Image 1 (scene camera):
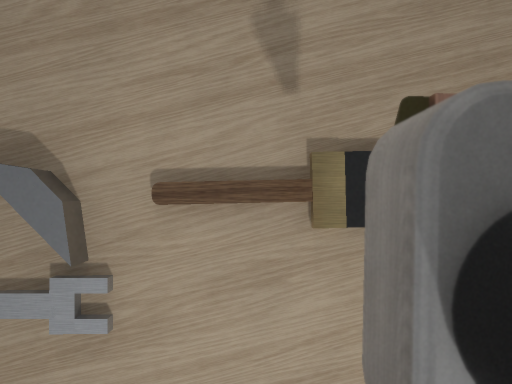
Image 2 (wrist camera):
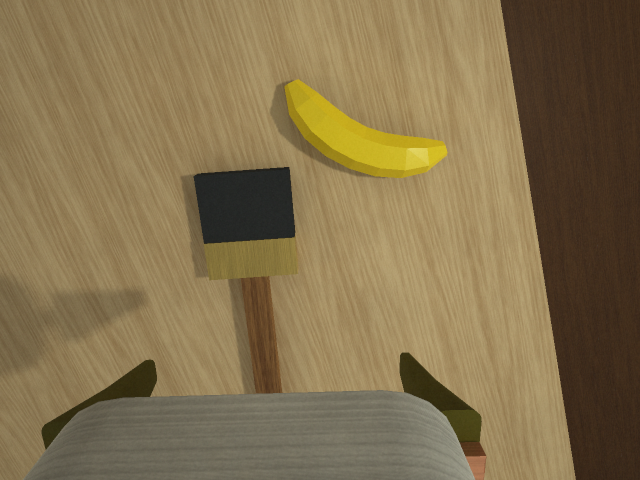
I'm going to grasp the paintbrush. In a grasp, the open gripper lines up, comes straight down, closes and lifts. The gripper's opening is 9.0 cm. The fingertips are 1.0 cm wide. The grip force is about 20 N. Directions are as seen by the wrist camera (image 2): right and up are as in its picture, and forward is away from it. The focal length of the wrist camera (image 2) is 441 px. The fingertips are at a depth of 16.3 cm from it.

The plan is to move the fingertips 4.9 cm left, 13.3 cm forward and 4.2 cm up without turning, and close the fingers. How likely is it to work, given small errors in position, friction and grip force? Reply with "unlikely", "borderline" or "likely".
unlikely

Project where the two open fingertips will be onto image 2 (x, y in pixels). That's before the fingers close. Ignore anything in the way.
[156, 249] and [290, 245]

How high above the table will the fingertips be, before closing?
1.1 cm

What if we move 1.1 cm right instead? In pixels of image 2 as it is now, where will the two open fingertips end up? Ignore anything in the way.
[185, 370] and [428, 363]

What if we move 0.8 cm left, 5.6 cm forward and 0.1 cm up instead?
[181, 335] and [362, 330]

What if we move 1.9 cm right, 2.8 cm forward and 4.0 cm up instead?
[223, 257] and [430, 251]
